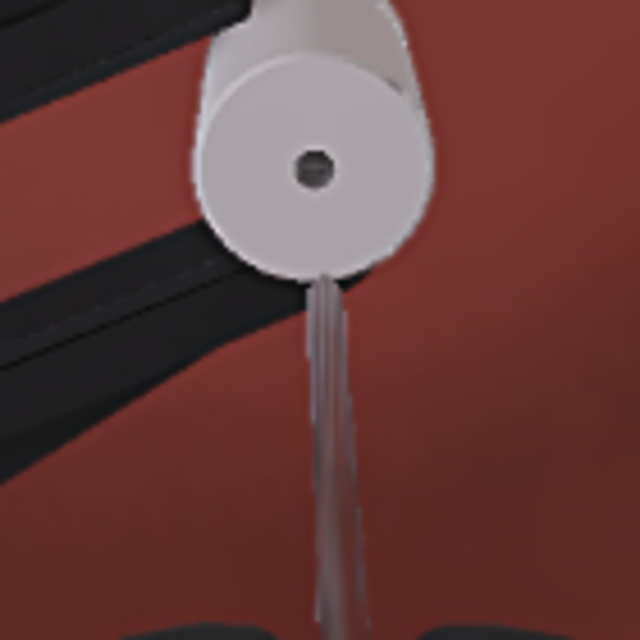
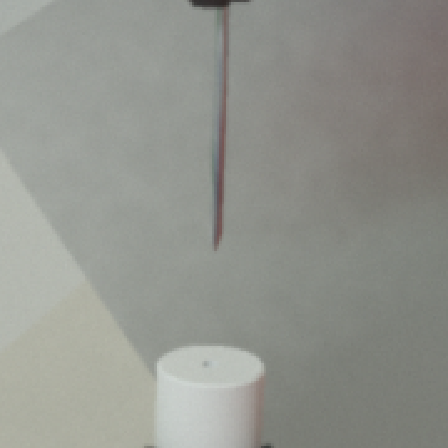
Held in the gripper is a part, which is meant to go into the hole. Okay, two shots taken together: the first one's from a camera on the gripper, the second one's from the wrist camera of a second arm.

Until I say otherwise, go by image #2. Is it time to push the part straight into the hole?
Yes. It's lined up and straight, so push it straight in.

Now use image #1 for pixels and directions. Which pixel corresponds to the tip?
[323, 274]

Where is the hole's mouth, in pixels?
[314, 169]

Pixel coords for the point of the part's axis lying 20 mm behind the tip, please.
[334, 464]

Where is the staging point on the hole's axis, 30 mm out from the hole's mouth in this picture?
[327, 391]

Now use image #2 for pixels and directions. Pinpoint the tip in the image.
[214, 252]

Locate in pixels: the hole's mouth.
[211, 364]

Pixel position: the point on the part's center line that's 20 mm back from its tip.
[219, 111]

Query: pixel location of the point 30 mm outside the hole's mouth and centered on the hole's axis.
[218, 161]

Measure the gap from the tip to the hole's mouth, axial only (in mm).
17 mm

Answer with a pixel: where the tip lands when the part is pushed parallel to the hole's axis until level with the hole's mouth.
[210, 363]

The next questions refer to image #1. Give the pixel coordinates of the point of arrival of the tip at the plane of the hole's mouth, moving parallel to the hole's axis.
[317, 167]
